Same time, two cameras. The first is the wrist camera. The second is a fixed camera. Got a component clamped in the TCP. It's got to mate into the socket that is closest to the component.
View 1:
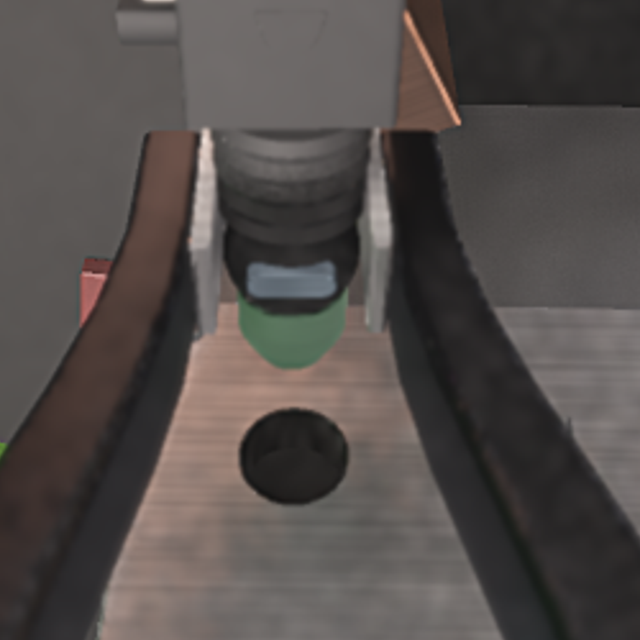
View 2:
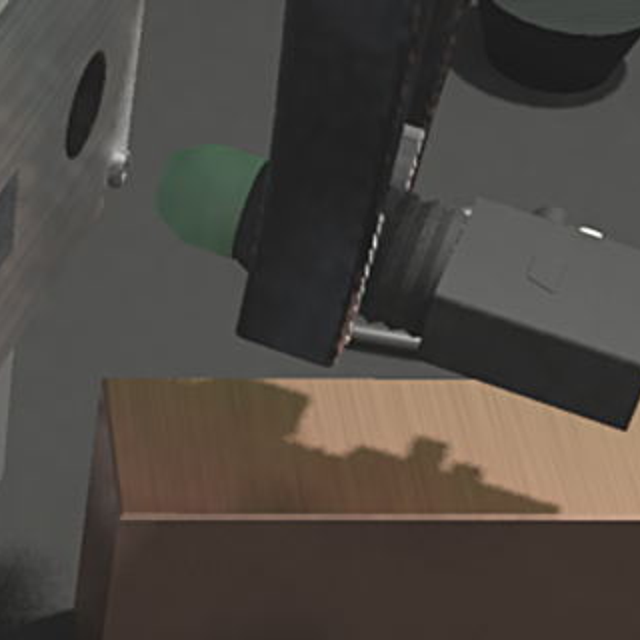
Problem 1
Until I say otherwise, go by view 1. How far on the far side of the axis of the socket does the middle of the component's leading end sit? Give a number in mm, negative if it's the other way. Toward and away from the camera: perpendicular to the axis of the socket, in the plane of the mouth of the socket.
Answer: +8.3

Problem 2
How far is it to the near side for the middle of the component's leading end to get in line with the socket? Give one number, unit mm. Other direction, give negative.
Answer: +8.3

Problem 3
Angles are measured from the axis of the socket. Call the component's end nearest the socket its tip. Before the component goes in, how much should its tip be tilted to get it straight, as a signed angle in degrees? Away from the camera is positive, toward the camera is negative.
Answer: +2°

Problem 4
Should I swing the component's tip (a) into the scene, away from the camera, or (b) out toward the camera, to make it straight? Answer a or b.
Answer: a

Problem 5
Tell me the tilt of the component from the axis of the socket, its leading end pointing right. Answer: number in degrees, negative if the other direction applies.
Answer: 0
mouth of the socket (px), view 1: (293, 454)
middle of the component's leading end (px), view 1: (292, 343)
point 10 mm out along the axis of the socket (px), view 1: (293, 407)
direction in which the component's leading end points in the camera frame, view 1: [-0.01, 0.81, 0.59]
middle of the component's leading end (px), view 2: (165, 181)
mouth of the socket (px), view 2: (86, 105)
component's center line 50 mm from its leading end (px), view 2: (533, 306)
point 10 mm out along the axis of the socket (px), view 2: (158, 126)
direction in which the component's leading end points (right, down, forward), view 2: [-0.92, -0.35, 0.18]
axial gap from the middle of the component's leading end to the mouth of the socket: 11.8 mm
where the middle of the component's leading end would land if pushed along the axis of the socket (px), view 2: (81, 156)
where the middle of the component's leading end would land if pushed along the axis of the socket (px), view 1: (292, 400)
